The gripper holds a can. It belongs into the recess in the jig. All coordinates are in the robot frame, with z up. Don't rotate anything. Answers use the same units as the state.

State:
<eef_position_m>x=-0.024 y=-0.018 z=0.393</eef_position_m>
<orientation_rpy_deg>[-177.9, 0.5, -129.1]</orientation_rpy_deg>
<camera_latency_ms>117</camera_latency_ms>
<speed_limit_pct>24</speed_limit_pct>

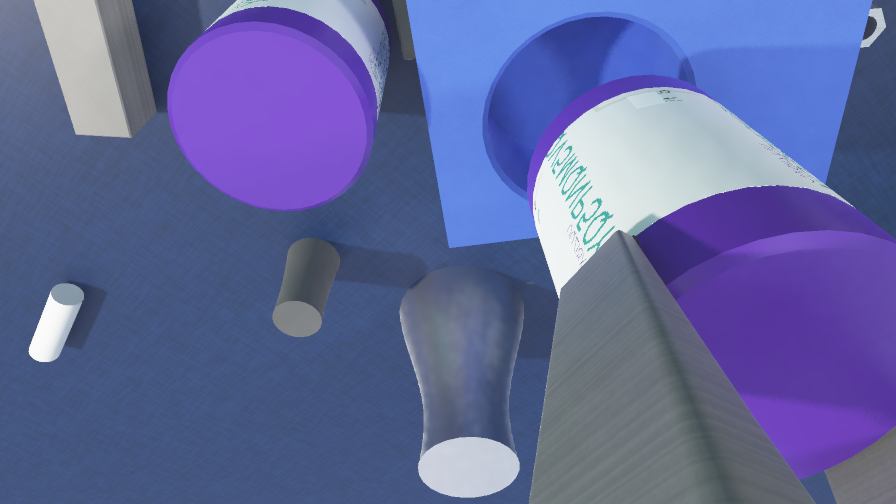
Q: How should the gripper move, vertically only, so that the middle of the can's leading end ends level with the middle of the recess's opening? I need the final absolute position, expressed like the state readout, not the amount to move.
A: x=-0.024 y=-0.018 z=0.364
